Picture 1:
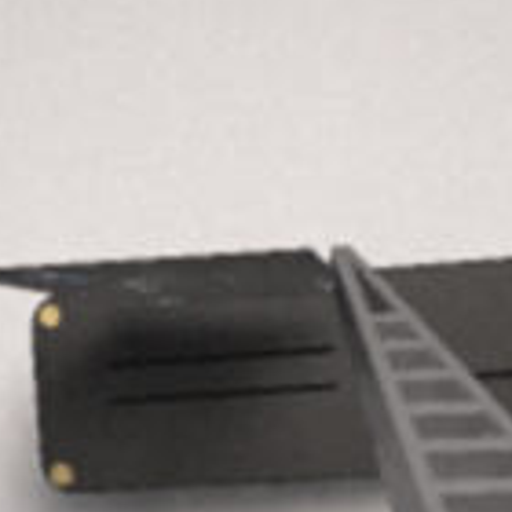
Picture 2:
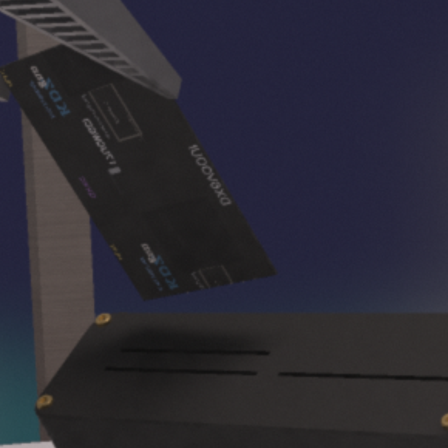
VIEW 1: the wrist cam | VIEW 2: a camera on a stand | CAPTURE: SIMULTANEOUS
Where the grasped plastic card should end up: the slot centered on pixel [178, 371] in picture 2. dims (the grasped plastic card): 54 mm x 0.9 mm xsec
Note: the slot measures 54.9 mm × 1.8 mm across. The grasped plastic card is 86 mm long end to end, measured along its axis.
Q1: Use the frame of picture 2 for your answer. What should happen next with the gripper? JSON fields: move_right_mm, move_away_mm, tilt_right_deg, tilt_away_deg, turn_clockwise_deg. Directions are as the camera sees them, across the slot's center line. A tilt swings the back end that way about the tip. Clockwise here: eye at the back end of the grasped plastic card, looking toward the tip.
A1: {"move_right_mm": -18.6, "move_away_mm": -13.0, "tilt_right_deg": 6, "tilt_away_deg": -11, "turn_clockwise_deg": -2}
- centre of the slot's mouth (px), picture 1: [223, 394]
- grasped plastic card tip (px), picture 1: [237, 300]
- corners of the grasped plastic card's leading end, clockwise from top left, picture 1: [129, 303], [352, 292], [352, 296], [130, 307]
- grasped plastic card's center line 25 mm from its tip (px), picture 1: [213, 292]
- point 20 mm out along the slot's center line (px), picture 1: [222, 401]
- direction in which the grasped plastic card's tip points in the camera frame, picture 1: [0.29, 0.07, 0.96]
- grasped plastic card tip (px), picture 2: [208, 288]
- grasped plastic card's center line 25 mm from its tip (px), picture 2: [166, 220]
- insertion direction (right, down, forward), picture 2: [0.42, 0.73, 0.54]
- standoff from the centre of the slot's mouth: 14 mm
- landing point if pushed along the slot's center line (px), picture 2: [224, 322]
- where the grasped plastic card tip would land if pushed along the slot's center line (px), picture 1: [236, 300]
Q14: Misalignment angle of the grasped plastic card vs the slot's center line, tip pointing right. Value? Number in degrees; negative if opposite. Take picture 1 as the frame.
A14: 12
